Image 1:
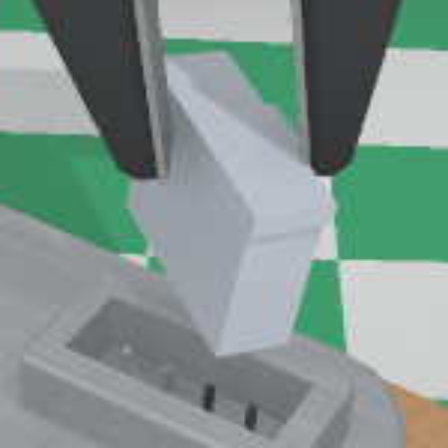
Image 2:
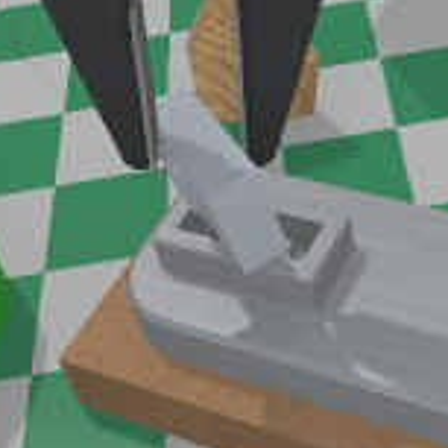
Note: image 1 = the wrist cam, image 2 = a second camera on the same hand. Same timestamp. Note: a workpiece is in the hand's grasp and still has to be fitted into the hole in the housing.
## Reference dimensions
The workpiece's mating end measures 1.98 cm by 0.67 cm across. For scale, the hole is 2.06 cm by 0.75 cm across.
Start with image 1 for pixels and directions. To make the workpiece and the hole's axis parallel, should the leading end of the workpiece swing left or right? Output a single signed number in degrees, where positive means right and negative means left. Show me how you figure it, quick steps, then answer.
Leading end at (203, 274)
10 mm back along its center line: (226, 184)
If it were straight, that would be at (209, 185)
The difference has a component of 16.7 px right
At about 12.15 px/mm, that's 16.7 / 12.15 = 1.4 mm
Its tail end leans asin(1.4 / 10) = 8° that way, so its leading end points left
Answer: +8

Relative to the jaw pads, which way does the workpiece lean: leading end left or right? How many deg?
left, 15°

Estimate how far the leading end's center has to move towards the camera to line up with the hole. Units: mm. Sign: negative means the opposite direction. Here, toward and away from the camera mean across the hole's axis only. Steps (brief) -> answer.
Image 1: leading end at (203, 274), hole at (189, 365)
Image 2: leading end at (236, 219), hole at (249, 225)
Let g be the gap along the axis, d the offset away from image 1's camera, and s the offset to the right in image 1
s ≈ 0.7 mm
In image 1 it looks 7.8 mm out along the axis: 0.7 g + 0.71 d = 7.8
In image 2 it looks 1.3 mm out along the axis: 0.71 g - 0.7 d + 0.12 s = 1.3
Solving: g = 6.4 mm, d = 4.7 mm
Answer: +4.7

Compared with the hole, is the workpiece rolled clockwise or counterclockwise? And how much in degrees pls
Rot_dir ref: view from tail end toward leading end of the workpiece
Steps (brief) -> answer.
Across its leading end, its midline runs from (168, 280) to (238, 268)
Matched to the hole, that would run from (183, 294) to (222, 255)
So it's rolled about 35° clockwise
Answer: clockwise, 35°

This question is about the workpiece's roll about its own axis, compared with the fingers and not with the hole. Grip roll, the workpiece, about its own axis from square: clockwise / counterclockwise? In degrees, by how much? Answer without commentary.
counterclockwise, 28°

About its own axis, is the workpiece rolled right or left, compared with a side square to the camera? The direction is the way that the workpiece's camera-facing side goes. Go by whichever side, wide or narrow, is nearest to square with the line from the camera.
right
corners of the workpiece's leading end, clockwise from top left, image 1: (125, 207), (193, 197), (287, 346), (215, 360)
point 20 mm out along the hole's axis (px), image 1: (200, 187)
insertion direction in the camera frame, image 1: [-0.12, 0.80, 0.59]
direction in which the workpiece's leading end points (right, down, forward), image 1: [-0.26, 0.80, 0.54]
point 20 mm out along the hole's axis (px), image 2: (221, 120)
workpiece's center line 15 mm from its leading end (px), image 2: (198, 143)
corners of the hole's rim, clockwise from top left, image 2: (200, 193), (324, 223), (302, 261), (175, 228)
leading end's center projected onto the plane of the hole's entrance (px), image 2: (244, 250)
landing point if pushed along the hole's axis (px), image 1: (200, 327)
